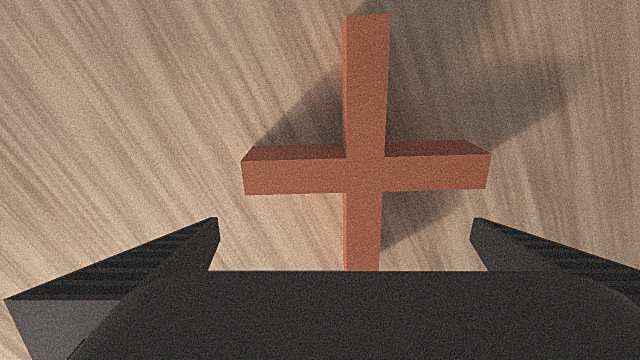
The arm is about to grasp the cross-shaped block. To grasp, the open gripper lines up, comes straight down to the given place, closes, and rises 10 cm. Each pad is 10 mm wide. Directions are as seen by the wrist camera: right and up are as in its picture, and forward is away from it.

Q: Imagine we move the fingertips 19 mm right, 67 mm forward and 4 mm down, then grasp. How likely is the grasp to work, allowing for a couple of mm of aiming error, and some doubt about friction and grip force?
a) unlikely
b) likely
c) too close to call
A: b

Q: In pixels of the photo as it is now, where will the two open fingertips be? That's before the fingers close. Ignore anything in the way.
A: (285, 217) and (447, 217)

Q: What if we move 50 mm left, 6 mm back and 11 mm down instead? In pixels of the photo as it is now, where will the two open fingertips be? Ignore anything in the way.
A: (84, 259) and (349, 259)

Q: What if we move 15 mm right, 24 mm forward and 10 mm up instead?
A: (265, 200) and (476, 200)

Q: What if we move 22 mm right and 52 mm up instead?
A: (273, 100) and (525, 100)

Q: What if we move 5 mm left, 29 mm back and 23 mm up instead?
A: (171, 170) and (500, 170)

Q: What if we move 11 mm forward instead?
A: (227, 224) and (459, 224)

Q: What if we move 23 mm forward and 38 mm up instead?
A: (234, 140) and (447, 140)

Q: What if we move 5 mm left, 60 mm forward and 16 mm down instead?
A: (243, 238) and (412, 238)

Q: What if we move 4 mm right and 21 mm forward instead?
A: (241, 221) and (457, 221)
